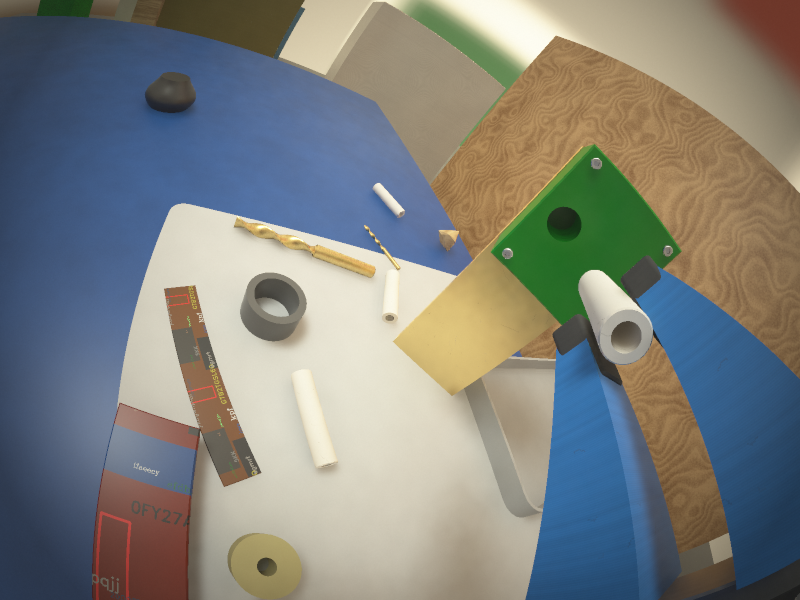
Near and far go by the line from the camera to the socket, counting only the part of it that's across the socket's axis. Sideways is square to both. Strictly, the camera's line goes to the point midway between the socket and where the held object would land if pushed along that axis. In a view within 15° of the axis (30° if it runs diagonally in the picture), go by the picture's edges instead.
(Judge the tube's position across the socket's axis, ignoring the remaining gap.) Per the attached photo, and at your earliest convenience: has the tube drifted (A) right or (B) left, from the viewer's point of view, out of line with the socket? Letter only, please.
A
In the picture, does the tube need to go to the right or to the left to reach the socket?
It needs to go to the left.
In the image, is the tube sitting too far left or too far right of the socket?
Right
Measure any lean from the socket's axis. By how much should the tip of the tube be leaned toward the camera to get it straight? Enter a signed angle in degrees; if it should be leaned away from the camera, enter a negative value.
10.6°
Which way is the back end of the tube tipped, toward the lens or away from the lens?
Toward the lens
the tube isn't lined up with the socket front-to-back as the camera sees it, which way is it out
back, away from the camera
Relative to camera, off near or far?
Far
